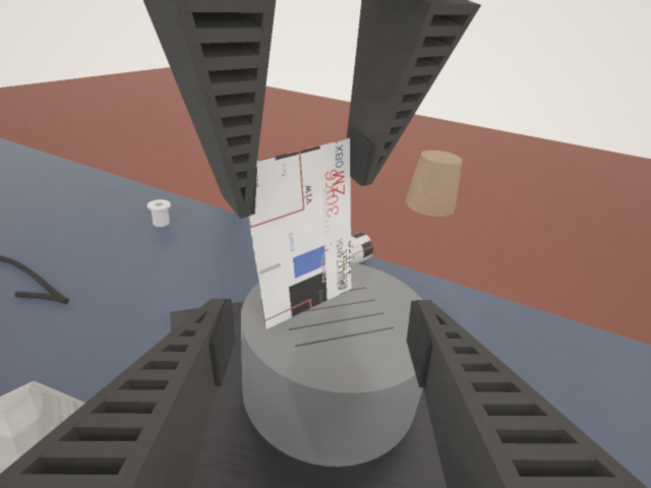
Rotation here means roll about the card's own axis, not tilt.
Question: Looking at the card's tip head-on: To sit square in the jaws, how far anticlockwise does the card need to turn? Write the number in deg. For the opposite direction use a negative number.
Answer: 0
